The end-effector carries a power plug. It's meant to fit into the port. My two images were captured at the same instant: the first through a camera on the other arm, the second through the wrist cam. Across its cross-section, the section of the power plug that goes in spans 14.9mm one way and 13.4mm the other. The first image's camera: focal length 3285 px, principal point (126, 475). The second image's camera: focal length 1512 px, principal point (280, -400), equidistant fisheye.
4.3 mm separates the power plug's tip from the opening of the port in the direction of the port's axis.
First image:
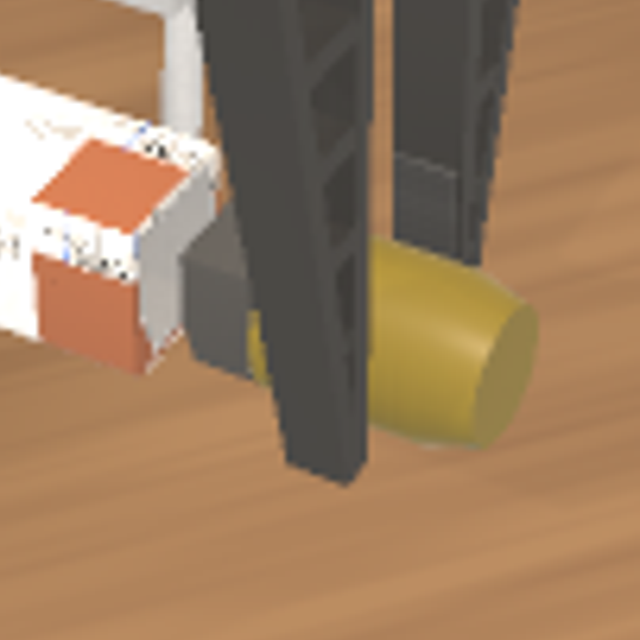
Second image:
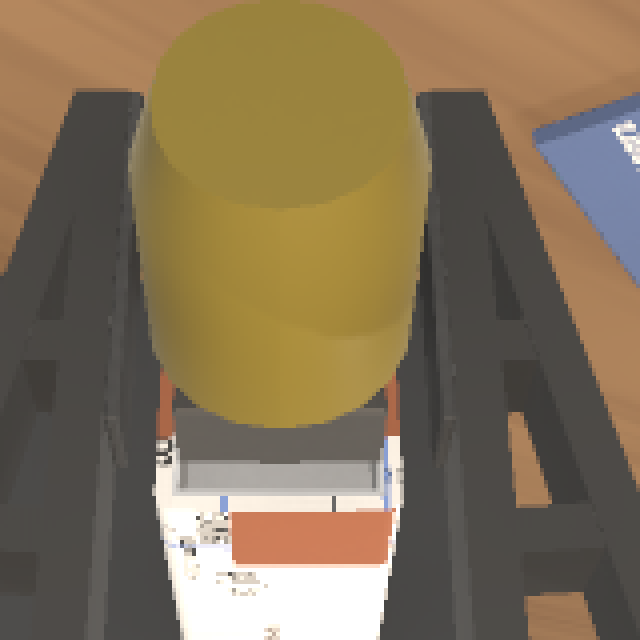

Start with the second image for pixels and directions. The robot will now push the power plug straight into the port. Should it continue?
Yes. It's lined up and straight, so guide it straight in.
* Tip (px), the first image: (214, 275)
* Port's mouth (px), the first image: (177, 262)
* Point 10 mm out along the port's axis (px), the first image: (265, 292)
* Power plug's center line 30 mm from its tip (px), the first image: (487, 370)
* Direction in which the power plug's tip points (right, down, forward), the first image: [-0.85, -0.33, 0.41]
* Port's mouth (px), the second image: (278, 397)
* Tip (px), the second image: (279, 370)
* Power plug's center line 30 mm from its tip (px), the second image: (279, 119)
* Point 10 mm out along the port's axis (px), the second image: (278, 332)
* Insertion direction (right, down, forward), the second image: [0.00, 0.84, 0.55]
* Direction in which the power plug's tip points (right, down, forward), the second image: [0.00, 0.84, 0.55]
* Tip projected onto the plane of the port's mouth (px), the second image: (280, 397)
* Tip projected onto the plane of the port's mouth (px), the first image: (176, 262)
